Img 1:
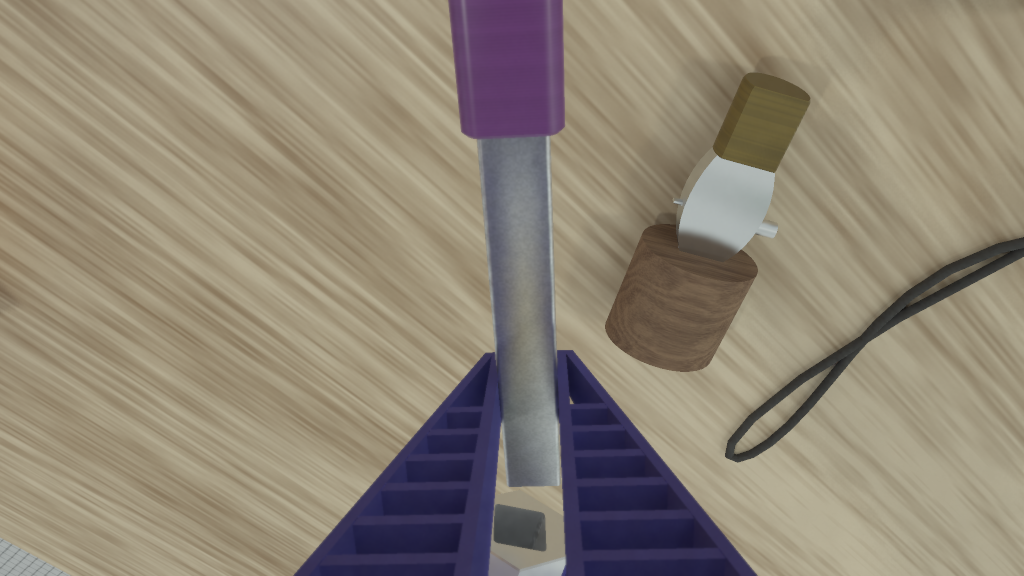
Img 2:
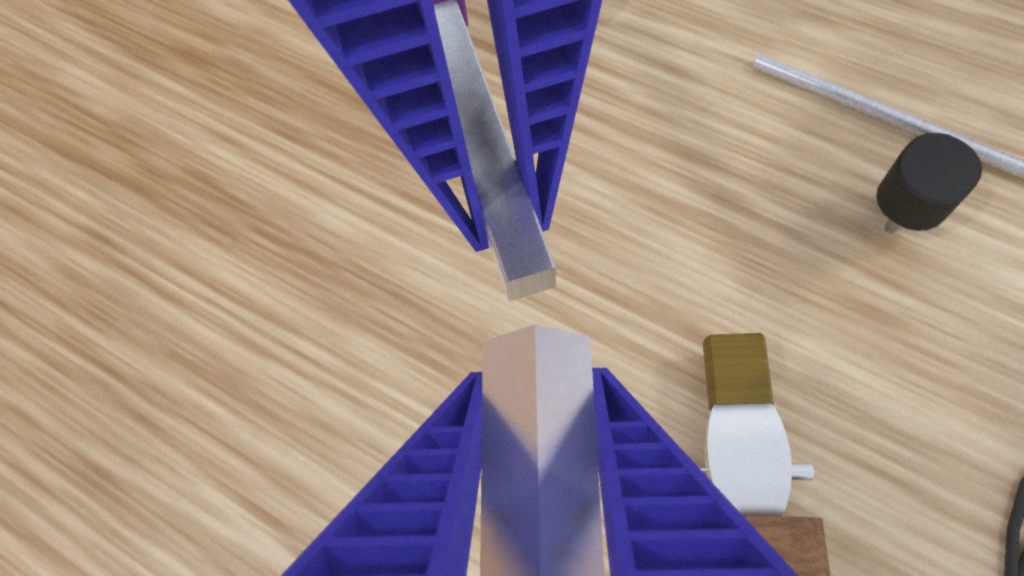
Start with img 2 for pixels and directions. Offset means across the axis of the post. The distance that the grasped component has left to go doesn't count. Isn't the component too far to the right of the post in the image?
No
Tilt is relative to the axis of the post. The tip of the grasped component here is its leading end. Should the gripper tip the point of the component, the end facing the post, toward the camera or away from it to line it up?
Toward the camera
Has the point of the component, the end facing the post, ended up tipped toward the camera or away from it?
Away from it
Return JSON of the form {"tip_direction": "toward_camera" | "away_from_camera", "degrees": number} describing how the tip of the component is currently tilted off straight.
{"tip_direction": "away_from_camera", "degrees": 8}
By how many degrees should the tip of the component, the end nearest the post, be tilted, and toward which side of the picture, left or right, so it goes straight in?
16° to the left
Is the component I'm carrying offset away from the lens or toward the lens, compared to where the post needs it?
It's offset toward the lens.
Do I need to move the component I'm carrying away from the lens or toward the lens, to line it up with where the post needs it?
I need to move it away from the lens.
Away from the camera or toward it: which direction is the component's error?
Toward the camera.
